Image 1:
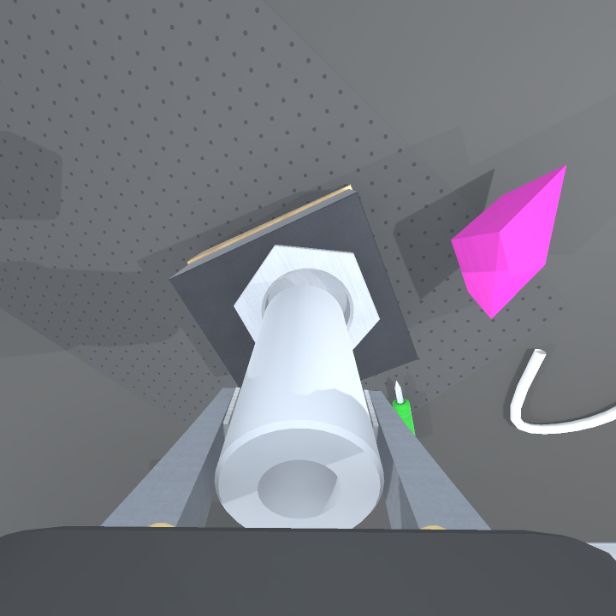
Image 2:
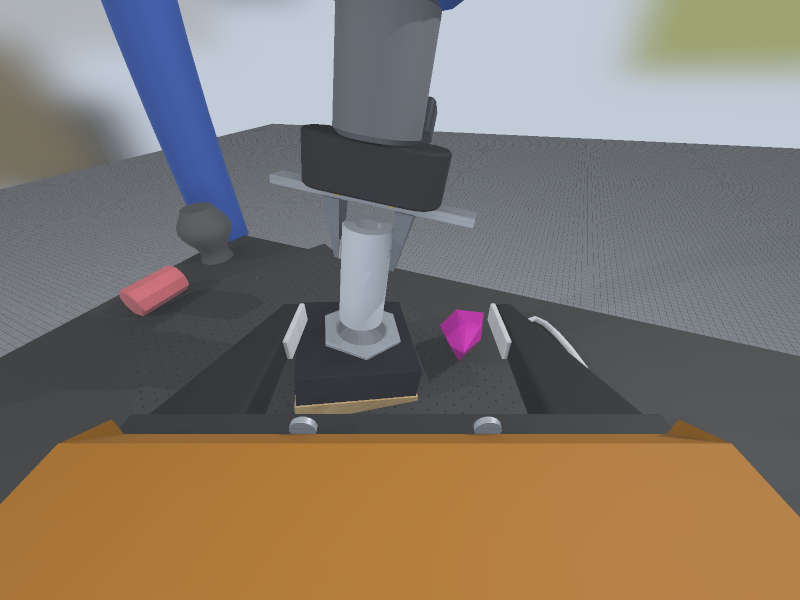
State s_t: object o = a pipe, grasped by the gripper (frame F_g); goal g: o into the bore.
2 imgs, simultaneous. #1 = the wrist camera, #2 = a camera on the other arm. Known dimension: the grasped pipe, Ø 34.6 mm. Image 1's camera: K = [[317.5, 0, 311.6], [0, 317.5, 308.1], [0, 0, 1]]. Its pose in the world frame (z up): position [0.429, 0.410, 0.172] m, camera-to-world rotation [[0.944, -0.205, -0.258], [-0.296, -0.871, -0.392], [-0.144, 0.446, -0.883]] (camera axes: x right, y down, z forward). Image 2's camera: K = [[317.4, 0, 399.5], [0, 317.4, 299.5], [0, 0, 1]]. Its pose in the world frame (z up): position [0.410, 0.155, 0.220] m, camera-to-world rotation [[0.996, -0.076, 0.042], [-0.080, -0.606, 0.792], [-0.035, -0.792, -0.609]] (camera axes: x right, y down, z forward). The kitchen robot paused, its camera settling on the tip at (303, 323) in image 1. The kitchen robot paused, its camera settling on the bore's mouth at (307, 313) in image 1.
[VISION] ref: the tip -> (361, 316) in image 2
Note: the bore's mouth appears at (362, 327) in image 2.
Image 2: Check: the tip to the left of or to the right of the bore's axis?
Left

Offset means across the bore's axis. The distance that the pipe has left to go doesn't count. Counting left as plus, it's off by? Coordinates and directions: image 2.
2 mm

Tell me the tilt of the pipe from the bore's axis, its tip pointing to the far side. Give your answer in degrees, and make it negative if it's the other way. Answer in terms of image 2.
0

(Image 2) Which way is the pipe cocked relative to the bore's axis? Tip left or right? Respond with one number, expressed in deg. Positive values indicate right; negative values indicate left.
0

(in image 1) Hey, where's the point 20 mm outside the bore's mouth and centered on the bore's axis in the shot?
(307, 332)

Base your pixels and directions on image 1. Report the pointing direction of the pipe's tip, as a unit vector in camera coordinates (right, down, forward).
[-0.01, -0.39, 0.92]

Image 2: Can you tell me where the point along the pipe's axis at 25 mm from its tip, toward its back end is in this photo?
(363, 290)

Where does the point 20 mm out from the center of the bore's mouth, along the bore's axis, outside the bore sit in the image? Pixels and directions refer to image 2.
(363, 308)

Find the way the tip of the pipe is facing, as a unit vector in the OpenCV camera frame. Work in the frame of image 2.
[-0.13, 0.81, 0.58]

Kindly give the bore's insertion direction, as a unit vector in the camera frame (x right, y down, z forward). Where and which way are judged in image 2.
[-0.13, 0.81, 0.58]

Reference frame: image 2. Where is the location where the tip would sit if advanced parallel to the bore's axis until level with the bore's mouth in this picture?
(360, 326)

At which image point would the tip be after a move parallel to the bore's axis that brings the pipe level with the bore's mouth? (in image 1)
(304, 313)
